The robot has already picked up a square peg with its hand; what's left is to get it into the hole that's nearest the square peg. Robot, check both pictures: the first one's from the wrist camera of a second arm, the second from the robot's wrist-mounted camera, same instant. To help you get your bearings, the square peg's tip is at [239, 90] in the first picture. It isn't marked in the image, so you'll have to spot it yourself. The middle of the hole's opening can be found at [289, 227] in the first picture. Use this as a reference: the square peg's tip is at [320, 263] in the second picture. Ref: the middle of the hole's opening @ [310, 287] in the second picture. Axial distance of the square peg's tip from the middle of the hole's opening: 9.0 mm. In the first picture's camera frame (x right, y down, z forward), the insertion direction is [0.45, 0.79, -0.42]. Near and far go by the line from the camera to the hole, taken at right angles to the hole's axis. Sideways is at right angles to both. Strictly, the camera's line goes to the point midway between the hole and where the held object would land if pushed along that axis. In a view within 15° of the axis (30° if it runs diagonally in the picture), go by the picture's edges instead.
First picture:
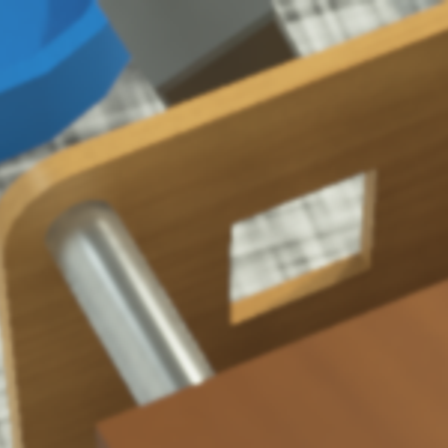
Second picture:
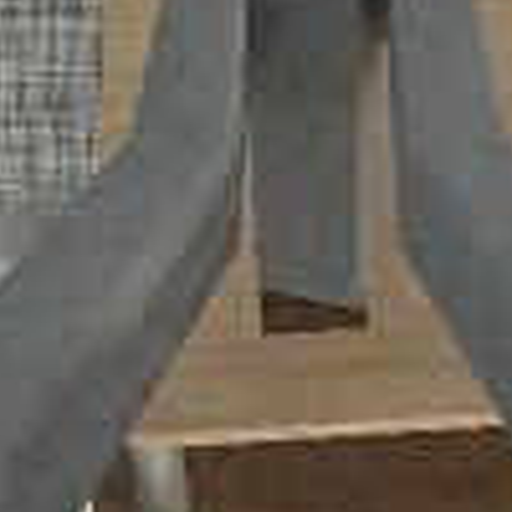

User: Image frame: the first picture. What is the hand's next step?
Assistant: Twist the square peg 20° anticlockwise, as seen from its rear end. Move the square peg 2.2 mm to the left and 4.0 mm away from the viewer. Then push it straight in.
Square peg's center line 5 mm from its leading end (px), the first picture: [207, 41]
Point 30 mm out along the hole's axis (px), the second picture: [309, 74]
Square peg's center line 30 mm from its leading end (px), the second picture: [317, 31]
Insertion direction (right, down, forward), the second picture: [0.00, 0.75, 0.67]
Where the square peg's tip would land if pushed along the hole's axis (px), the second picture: [320, 321]
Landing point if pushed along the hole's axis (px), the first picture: [298, 182]
